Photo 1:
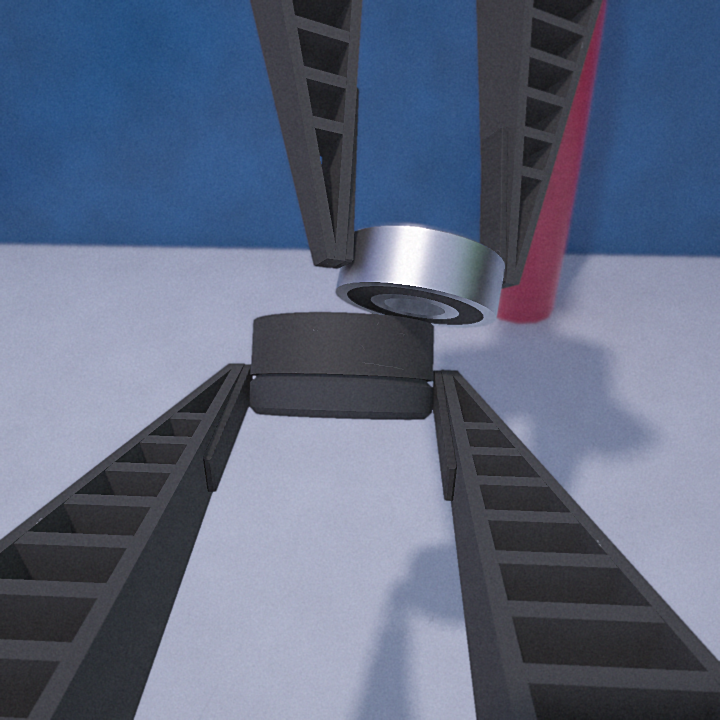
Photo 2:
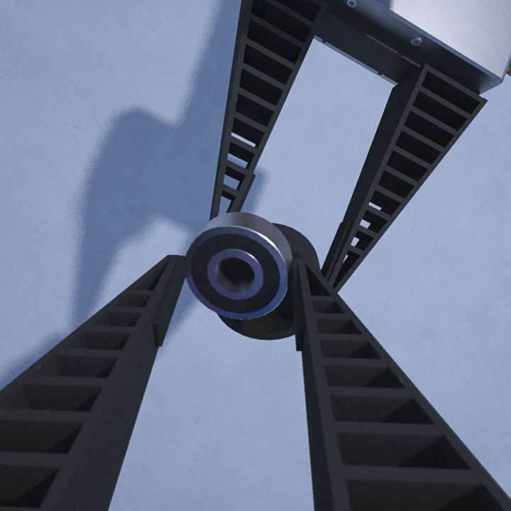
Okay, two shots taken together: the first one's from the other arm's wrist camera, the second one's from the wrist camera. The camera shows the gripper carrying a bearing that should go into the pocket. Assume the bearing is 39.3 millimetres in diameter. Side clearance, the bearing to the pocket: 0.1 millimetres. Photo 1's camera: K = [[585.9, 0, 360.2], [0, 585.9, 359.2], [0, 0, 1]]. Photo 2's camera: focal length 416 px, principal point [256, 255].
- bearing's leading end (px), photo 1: [414, 307]
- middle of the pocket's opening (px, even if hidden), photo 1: [344, 325]
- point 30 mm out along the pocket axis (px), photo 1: [348, 215]
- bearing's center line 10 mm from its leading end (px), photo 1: [421, 267]
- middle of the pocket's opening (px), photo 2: [267, 296]
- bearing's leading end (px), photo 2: [242, 258]
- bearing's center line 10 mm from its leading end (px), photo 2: [236, 271]
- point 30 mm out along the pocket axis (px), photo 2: [266, 343]
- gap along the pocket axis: 3.3 mm
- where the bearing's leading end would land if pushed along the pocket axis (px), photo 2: [243, 254]
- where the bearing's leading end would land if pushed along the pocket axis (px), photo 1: [414, 320]
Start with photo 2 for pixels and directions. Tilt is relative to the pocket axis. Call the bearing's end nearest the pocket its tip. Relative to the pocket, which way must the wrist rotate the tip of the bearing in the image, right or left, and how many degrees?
Left, 9 degrees
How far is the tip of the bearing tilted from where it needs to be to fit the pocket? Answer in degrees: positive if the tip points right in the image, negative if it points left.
+9°
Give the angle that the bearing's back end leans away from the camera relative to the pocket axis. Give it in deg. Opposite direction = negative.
-1
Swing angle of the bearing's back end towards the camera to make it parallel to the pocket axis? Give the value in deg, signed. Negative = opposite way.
-1
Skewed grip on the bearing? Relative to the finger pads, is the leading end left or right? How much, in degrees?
9 deg right
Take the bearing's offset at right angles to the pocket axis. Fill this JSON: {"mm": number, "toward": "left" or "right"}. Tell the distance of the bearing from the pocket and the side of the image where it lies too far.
{"mm": 11.0, "toward": "left"}
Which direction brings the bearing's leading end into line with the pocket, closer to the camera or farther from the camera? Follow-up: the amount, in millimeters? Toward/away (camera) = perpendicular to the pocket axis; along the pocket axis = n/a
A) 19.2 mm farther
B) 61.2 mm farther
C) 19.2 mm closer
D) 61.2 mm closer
A
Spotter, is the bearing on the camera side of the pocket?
Yes
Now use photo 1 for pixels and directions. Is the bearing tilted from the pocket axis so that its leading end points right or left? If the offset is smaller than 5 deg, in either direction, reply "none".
left
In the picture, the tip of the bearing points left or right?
left
